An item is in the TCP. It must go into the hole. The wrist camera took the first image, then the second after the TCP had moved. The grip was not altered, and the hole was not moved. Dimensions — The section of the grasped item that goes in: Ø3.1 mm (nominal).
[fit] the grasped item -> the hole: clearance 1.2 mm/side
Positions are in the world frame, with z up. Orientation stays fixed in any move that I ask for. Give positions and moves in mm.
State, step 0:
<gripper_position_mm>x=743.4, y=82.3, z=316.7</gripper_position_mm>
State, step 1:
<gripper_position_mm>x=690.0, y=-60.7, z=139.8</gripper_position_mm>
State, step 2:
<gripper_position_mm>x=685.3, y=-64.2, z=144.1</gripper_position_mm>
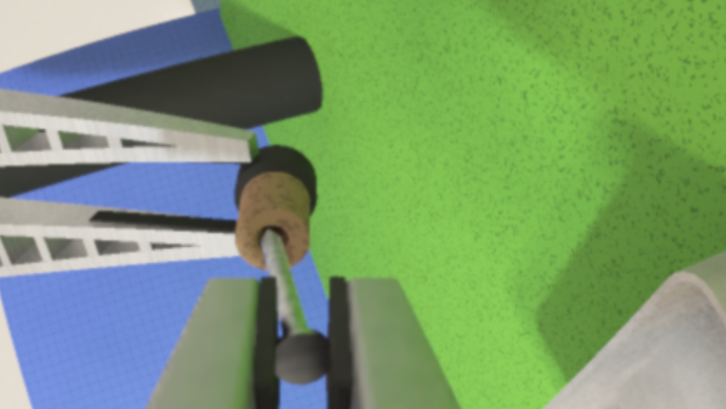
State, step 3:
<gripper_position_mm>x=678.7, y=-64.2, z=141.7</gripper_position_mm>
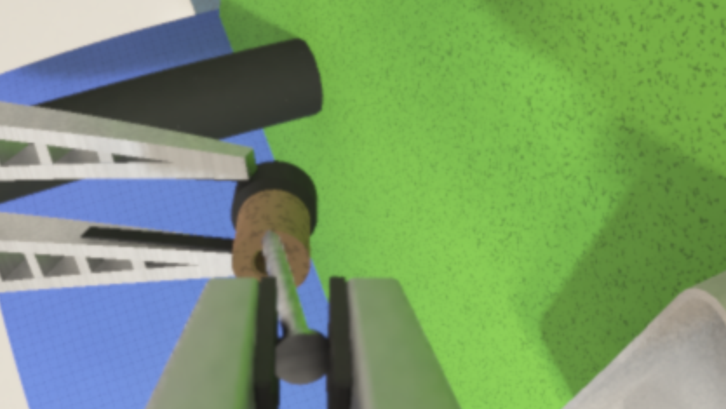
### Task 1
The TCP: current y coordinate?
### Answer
-64.2
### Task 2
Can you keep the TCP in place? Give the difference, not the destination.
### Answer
x=0.0, y=0.0, z=0.0
